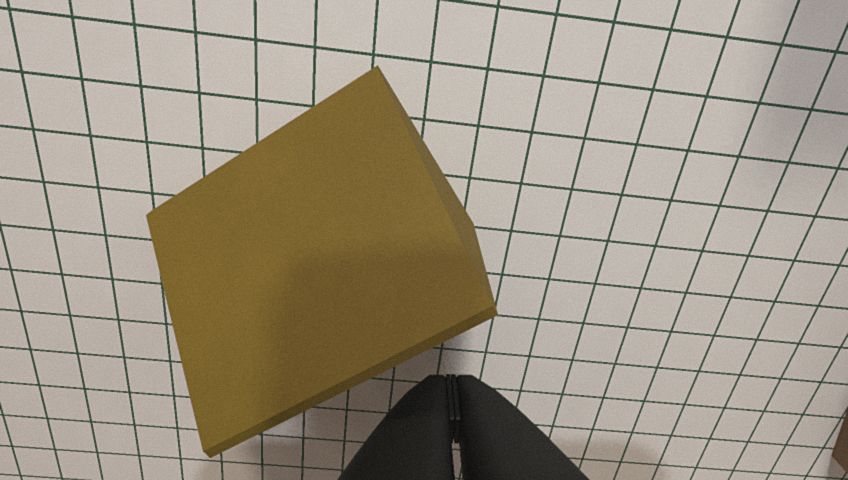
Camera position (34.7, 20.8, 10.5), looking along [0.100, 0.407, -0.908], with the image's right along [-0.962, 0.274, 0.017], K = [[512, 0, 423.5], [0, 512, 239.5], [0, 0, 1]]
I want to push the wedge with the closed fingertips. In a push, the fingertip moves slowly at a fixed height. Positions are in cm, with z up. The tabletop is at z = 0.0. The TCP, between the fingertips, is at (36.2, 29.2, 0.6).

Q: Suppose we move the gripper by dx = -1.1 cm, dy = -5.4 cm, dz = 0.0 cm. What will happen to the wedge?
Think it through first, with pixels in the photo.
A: The push goes from (450, 385) to (434, 171).
In the photo, it goes mostly up.
The center of mass is at (319, 262). Projected to the push's height, it's at (325, 247).
The push's line passes right of the center of mass.
Pushing up, right of the center of mass, turns it counterclockwise.
Answer: It slides, and turns counterclockwise by about 45° (seen from above).
